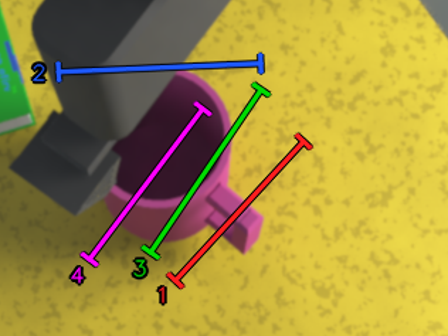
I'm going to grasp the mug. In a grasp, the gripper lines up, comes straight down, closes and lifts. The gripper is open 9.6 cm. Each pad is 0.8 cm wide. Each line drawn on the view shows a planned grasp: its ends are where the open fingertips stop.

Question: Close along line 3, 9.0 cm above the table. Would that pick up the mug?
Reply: No.
